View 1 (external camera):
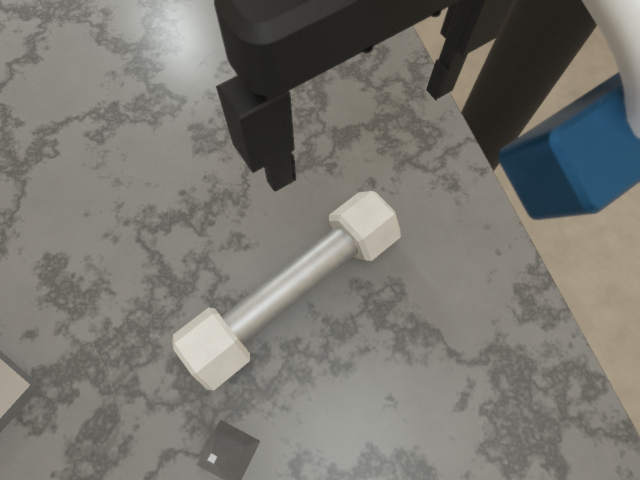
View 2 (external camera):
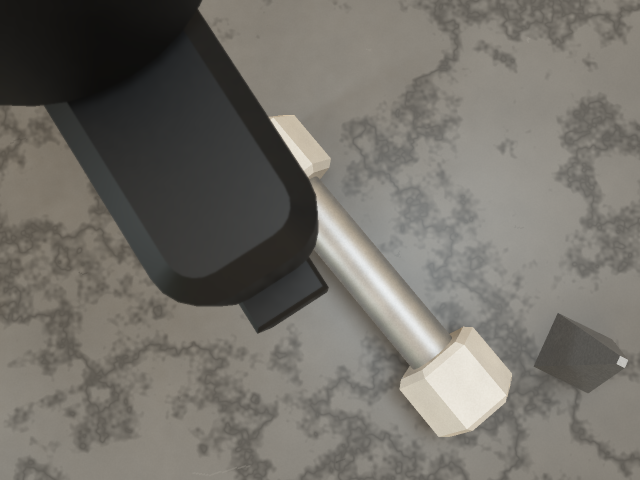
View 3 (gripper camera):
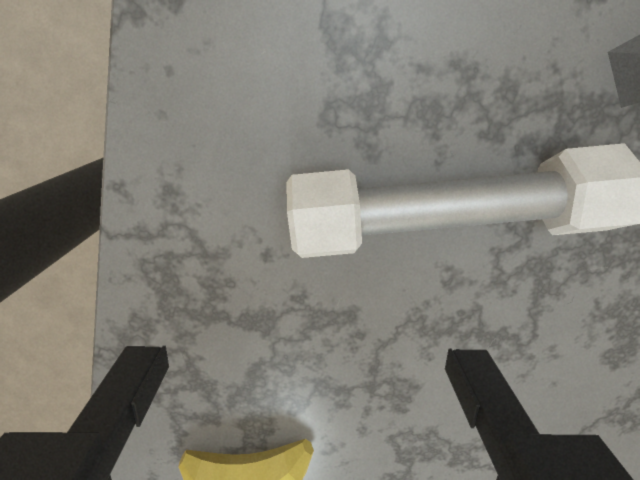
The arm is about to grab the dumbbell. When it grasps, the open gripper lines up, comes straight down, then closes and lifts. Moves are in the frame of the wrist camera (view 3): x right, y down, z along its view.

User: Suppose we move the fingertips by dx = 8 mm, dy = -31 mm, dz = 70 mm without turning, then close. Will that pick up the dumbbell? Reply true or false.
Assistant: false

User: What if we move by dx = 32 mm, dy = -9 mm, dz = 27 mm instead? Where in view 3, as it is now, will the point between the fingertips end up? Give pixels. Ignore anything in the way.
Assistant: (387, 315)

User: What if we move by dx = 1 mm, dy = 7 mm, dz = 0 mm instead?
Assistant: (311, 377)
